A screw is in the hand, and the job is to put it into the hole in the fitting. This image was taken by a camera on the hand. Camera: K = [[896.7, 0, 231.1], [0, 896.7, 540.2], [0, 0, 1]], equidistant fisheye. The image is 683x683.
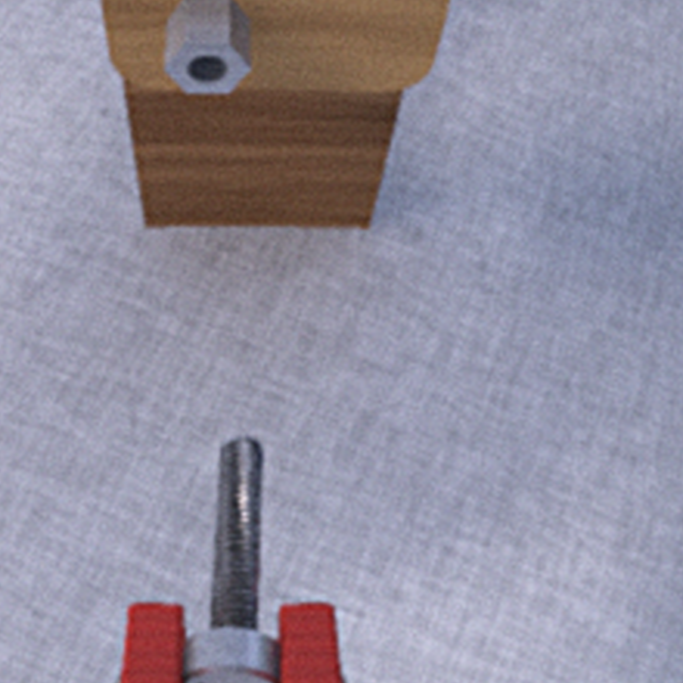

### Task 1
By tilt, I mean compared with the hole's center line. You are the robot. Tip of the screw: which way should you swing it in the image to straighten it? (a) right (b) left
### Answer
b

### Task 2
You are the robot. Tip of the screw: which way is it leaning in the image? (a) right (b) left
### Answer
a

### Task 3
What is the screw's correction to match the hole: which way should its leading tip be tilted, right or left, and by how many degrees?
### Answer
Left, 3 degrees

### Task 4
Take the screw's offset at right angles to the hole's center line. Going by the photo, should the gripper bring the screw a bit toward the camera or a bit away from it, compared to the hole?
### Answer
A bit toward the camera, 4.5 mm.

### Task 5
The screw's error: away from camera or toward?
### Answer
Away from the camera.

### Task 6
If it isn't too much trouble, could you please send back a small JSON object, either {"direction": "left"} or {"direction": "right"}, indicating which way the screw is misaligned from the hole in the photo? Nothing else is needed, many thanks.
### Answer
{"direction": "right"}

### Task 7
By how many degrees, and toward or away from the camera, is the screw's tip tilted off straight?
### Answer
17 degrees, away from the camera.

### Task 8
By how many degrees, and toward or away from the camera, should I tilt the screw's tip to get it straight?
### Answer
17 degrees, toward the camera.
